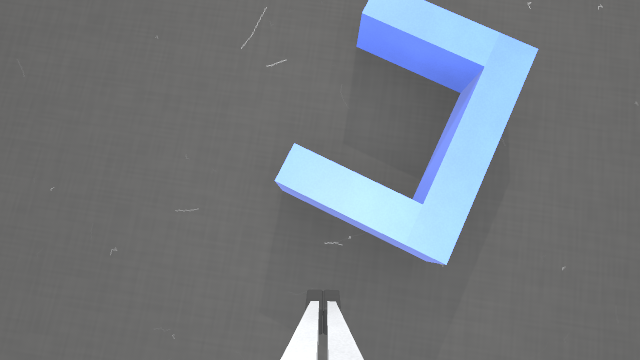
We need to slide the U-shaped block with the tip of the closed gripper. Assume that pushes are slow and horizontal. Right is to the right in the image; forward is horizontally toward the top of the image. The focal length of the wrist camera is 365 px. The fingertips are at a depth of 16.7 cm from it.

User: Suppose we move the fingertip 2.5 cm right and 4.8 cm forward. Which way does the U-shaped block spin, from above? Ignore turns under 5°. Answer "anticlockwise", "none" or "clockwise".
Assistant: none

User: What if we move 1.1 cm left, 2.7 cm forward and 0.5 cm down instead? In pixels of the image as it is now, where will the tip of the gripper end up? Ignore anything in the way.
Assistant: [300, 241]
